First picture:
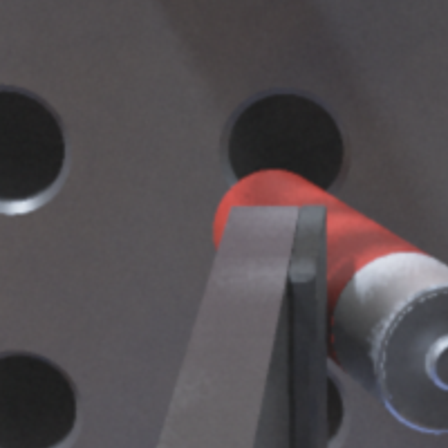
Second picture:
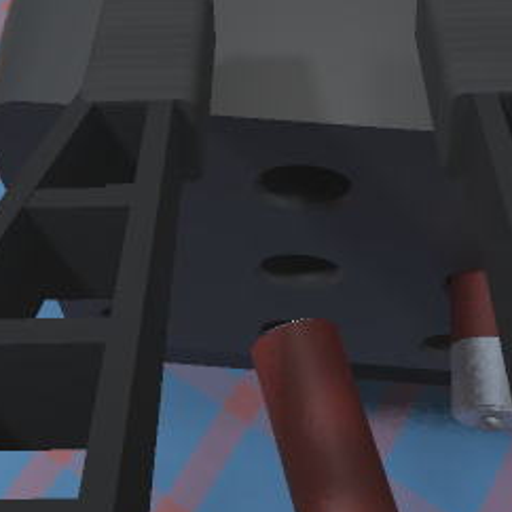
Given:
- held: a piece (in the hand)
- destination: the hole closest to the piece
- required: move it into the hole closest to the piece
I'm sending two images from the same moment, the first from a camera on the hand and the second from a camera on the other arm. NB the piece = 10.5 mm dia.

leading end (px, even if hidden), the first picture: (269, 227)
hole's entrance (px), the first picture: (285, 152)
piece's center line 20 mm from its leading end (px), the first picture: (339, 278)
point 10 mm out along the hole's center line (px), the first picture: (277, 179)
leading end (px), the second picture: (293, 337)
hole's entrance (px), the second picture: (305, 189)
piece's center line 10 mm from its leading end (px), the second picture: (318, 420)
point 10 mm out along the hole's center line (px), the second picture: (299, 264)
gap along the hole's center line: 18 mm
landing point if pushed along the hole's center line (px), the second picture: (303, 197)
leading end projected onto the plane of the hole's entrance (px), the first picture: (284, 175)
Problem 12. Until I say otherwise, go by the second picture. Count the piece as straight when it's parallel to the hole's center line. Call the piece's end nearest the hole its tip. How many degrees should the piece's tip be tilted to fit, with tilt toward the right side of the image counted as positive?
20°
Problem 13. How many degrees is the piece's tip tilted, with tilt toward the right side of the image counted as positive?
-20°
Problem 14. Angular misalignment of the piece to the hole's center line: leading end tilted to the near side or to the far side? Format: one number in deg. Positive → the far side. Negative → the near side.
4
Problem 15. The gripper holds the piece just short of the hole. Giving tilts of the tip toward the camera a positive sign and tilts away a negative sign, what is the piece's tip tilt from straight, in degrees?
-4°
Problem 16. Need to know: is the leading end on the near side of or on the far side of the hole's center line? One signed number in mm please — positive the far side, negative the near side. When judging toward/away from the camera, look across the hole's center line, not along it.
2
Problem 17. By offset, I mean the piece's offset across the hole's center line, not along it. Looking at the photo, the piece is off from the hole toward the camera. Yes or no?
No
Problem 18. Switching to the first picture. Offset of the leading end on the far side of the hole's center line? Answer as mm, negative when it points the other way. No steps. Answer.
2
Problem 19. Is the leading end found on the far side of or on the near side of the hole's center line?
far side
